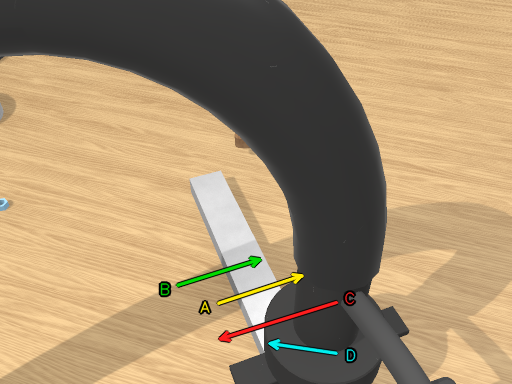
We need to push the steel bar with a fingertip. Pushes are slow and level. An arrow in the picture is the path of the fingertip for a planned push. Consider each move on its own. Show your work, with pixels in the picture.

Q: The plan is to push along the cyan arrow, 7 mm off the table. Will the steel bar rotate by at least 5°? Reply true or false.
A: Center of mass: [241, 258]
Path: [336, 353] to [270, 343]
Looking along the push, its line passes 84 mm left of the center of mass.
Pushing on the left turns it clockwise.
Answer: true

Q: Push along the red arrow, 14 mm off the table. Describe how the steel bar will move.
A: Center of mass: [241, 258]
Path: [336, 302] to [220, 338]
Looking along the push, its line passes 78 mm left of the center of mass.
Pushing on the left turns it clockwise.
Answer: It slides, and turns clockwise by about 30° (seen from above).
